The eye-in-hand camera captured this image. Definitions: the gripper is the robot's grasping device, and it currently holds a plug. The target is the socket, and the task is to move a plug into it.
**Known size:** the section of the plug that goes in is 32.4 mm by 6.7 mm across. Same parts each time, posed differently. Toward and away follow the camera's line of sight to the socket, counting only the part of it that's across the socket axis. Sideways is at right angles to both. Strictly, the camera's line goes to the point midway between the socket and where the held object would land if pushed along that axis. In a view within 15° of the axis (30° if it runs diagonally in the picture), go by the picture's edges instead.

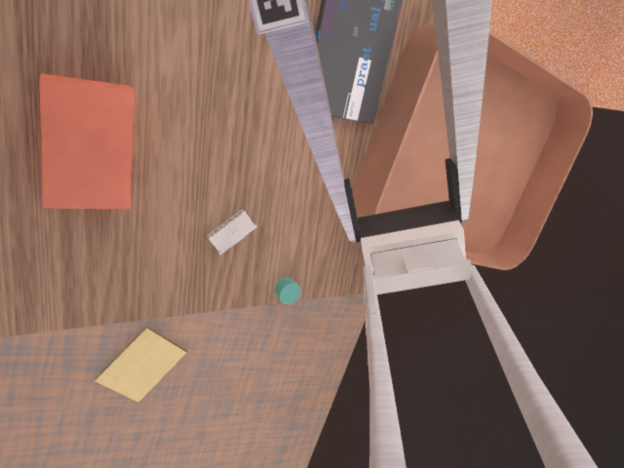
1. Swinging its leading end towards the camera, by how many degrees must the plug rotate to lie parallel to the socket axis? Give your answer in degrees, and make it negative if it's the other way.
0

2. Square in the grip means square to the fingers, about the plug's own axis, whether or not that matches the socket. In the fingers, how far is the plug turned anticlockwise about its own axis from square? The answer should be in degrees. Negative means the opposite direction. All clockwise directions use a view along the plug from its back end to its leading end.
12

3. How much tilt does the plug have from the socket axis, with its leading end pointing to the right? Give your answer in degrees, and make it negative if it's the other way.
0

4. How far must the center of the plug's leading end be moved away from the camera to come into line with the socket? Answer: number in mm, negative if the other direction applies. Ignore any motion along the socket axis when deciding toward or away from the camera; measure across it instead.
0

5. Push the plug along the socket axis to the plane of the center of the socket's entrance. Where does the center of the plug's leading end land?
(413, 252)

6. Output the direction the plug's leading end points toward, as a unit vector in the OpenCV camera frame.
[0.01, -0.53, 0.85]

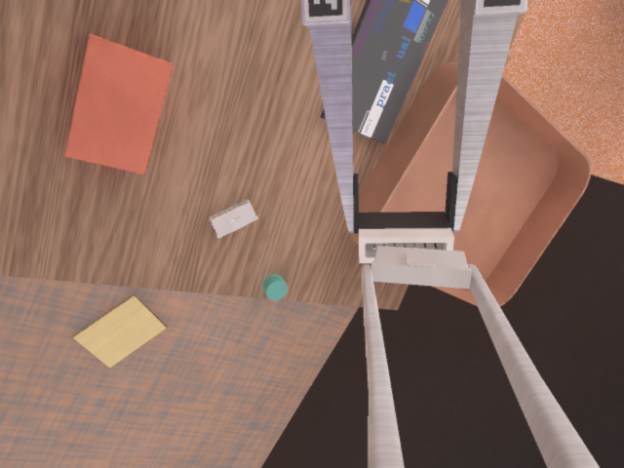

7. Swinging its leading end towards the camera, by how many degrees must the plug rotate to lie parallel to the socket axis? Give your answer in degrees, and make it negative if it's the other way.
7

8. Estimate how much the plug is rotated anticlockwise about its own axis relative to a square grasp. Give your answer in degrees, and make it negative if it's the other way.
0

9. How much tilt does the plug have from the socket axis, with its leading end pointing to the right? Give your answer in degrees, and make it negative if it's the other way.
4

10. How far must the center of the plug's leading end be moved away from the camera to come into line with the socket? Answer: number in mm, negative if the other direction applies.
4

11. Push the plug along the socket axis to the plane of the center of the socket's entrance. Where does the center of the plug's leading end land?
(415, 240)

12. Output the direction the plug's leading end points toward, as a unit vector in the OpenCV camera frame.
[0.19, -0.39, 0.90]

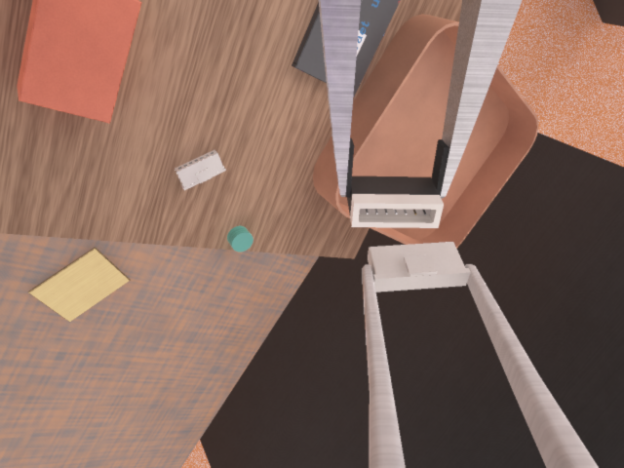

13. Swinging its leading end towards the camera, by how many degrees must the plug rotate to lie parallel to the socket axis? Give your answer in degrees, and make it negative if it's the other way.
-9

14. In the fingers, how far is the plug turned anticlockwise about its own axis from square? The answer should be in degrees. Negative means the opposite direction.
-1

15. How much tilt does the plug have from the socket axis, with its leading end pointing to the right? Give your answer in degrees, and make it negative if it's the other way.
-1

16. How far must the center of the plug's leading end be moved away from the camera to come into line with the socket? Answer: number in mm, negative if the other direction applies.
2

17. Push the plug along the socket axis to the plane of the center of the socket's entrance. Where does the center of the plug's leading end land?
(397, 211)

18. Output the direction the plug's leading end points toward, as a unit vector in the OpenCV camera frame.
[-0.10, -0.68, 0.72]

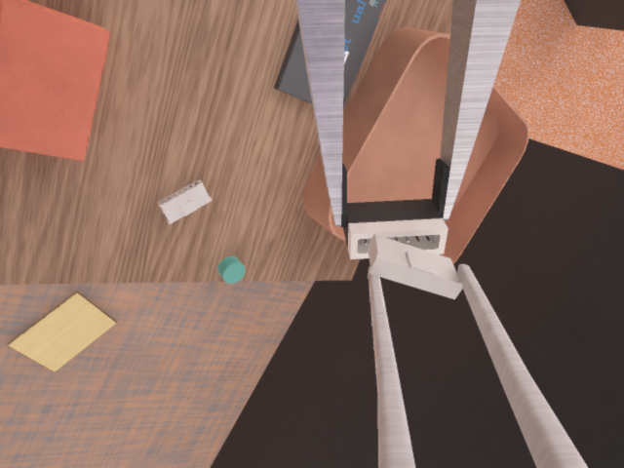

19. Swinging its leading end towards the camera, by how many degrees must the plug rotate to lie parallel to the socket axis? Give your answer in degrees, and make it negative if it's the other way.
4

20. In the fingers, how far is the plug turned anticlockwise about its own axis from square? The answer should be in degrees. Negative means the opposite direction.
-21

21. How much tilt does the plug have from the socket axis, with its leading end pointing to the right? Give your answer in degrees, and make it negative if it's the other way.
4

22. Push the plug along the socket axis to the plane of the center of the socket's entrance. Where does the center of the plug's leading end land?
(404, 242)

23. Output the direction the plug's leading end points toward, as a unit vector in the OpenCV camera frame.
[0.01, -0.53, 0.85]

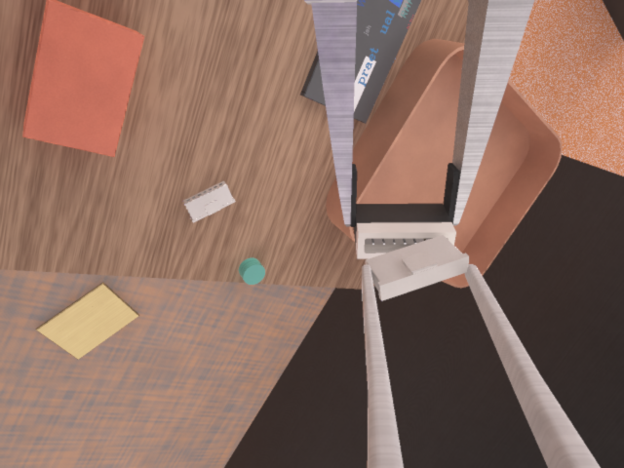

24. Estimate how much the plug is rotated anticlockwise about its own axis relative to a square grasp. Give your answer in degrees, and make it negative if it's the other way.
9

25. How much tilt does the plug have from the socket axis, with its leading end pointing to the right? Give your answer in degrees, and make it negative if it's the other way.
-16

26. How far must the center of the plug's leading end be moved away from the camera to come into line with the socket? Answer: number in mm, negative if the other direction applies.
2

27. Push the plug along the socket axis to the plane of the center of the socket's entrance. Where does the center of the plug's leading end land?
(402, 242)

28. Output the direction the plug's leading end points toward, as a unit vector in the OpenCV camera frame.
[-0.28, -0.50, 0.82]

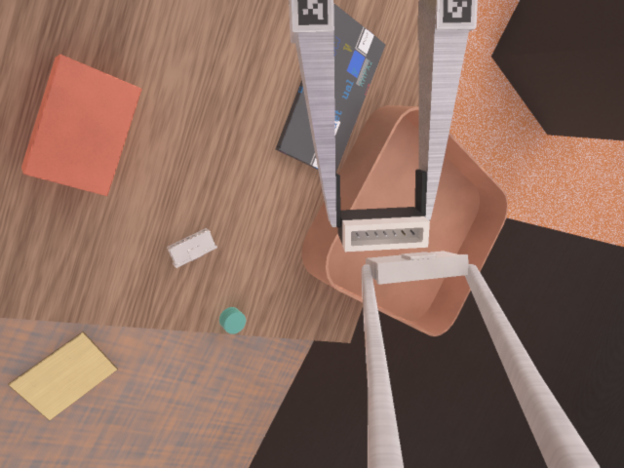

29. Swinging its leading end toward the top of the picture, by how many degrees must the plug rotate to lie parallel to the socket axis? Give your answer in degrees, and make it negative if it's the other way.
15

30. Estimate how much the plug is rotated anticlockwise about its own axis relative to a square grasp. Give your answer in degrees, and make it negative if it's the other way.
3

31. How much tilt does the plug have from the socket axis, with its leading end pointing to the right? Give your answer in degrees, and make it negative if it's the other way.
-7

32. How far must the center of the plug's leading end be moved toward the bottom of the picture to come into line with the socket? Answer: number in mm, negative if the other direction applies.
0

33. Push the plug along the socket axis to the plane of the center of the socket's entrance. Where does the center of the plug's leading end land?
(387, 236)

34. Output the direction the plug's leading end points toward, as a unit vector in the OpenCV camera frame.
[-0.20, -0.06, 0.98]

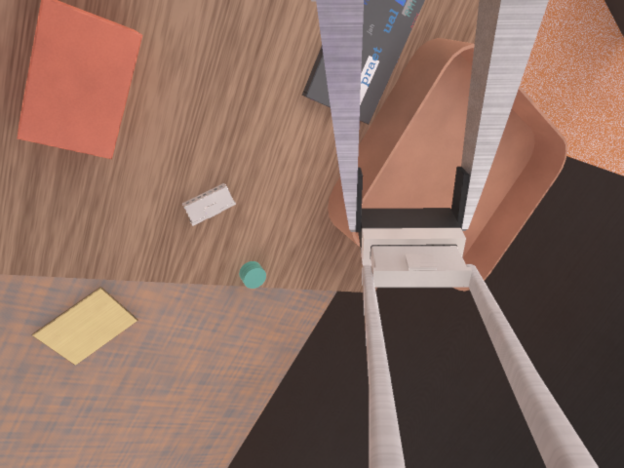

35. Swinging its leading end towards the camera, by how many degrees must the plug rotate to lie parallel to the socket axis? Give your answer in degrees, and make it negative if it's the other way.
0

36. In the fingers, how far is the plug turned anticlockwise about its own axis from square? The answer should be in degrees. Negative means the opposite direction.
0

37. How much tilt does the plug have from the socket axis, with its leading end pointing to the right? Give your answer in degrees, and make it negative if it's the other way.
0

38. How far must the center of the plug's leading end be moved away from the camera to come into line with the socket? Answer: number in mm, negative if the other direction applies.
0

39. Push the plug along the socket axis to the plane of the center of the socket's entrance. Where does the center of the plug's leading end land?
(413, 252)

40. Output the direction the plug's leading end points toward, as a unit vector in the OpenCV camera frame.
[0.01, -0.53, 0.85]
